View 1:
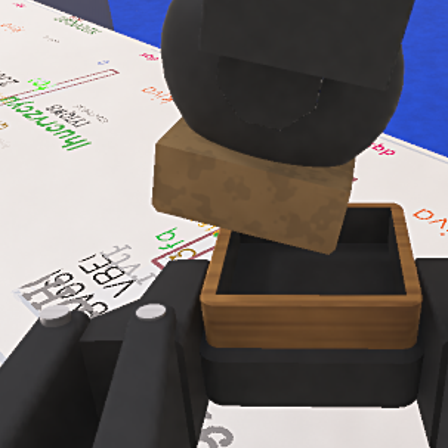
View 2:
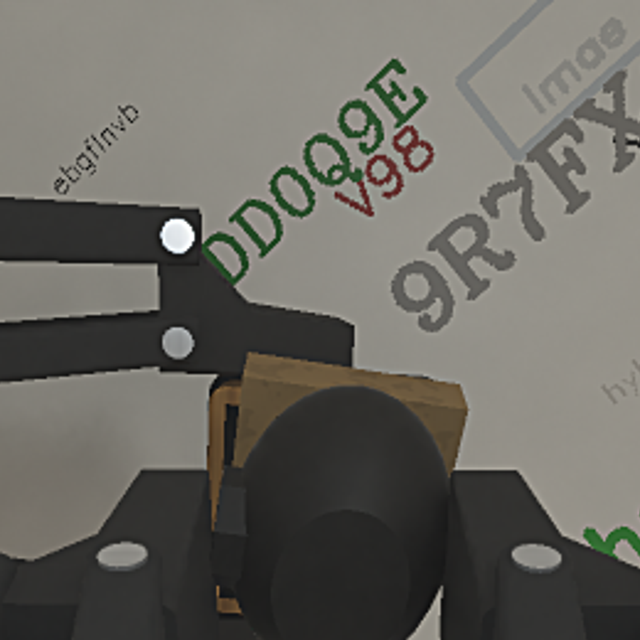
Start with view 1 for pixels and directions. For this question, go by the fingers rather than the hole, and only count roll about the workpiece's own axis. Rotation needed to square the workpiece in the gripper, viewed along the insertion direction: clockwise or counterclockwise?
Counterclockwise
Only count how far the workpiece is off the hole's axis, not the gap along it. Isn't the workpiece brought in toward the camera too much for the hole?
No
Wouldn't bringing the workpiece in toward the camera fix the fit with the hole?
Yes
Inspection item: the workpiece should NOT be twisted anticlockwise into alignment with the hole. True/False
False
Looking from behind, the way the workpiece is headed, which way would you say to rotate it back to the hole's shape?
Counterclockwise.
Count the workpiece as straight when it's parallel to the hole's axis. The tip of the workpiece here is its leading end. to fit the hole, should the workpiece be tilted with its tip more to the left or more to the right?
right
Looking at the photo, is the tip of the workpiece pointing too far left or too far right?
It's pointing too far left.
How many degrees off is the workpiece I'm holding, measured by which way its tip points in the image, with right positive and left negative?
-13°
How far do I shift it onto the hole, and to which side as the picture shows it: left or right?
9.4 mm to the right
